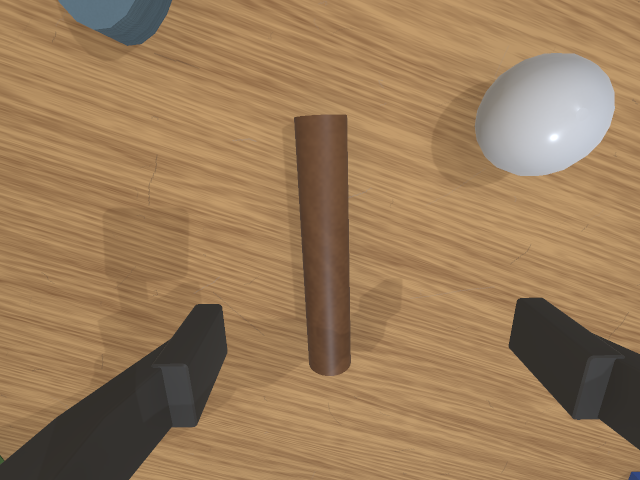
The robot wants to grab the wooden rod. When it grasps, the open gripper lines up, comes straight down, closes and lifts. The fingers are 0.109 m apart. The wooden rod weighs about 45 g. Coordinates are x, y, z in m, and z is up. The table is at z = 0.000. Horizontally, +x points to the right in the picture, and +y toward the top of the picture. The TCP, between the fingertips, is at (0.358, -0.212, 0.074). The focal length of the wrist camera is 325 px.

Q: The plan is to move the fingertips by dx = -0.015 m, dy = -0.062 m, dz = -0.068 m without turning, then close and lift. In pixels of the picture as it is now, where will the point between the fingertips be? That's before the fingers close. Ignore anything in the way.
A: (324, 352)

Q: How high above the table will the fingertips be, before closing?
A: 0.007 m

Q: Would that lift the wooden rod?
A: Yes
